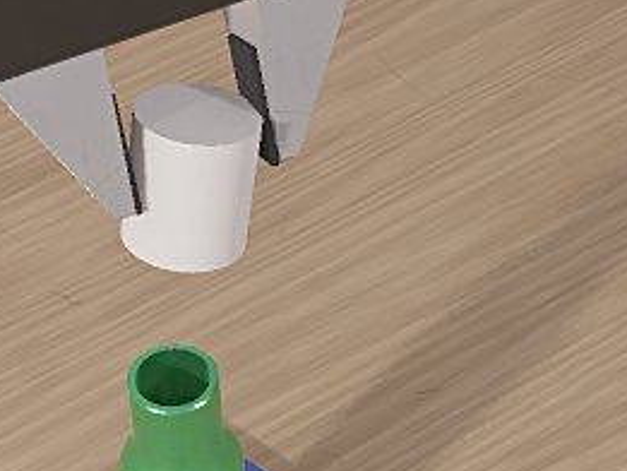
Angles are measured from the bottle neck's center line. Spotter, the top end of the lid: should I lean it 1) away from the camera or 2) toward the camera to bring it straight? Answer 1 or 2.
2
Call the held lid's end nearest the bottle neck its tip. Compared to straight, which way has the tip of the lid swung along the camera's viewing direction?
Toward the camera
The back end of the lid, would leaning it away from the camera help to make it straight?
No
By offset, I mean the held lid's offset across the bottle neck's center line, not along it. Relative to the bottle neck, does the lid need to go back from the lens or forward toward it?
Back from the lens, 1.7 mm.
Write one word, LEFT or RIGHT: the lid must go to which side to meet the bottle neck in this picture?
LEFT
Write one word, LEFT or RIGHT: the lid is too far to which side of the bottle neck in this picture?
RIGHT
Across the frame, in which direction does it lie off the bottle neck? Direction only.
right
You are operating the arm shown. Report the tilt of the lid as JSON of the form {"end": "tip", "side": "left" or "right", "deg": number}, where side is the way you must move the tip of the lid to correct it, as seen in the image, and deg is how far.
{"end": "tip", "side": "right", "deg": 10}
